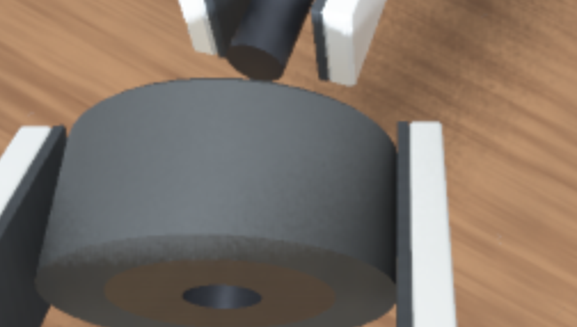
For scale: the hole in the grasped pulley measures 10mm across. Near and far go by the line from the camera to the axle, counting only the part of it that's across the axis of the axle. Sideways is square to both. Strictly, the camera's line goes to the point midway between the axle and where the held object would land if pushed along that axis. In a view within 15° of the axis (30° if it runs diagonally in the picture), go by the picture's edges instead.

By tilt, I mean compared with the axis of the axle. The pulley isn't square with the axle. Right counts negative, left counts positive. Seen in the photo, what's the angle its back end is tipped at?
-15°
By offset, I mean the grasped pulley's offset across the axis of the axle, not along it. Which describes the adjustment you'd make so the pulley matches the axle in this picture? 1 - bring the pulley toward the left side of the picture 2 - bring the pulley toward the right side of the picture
1
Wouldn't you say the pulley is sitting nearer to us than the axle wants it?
No
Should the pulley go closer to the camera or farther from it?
Closer
